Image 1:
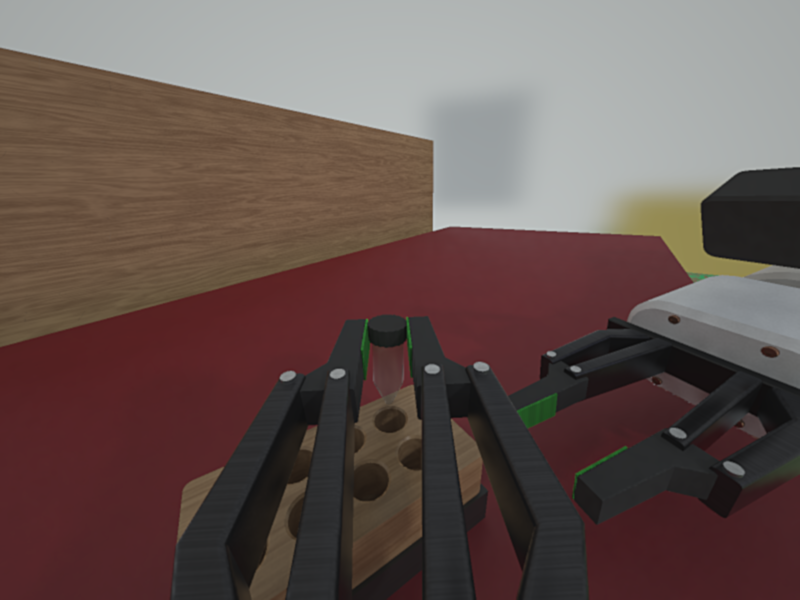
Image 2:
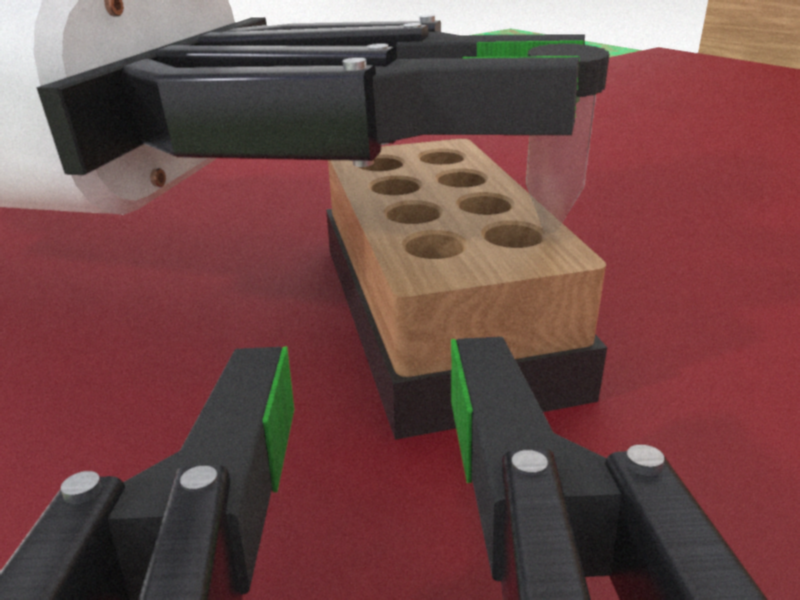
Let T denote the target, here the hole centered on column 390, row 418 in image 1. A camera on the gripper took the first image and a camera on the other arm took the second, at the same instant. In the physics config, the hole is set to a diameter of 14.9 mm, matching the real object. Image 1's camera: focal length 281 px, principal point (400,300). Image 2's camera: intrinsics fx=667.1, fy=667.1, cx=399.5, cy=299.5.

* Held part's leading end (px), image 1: (388,401)
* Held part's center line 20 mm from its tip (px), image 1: (388,367)
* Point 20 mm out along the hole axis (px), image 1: (387,383)
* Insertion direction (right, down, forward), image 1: [0.04, 0.93, 0.37]
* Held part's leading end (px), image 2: (550,230)
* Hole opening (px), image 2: (513,233)
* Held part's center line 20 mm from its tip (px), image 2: (557,154)
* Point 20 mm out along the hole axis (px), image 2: (518,158)
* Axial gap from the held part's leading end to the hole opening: 2 mm
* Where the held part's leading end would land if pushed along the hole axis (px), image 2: (549,236)
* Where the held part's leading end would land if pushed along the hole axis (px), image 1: (389,404)

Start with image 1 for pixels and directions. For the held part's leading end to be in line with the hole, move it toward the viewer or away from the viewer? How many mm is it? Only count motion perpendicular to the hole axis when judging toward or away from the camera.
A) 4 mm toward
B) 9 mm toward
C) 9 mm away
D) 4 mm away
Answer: B

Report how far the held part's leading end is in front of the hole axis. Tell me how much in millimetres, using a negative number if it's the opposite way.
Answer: -9

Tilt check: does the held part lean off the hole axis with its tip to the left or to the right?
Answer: Left

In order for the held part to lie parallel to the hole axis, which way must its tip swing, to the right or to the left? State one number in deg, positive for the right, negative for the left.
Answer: 2.1
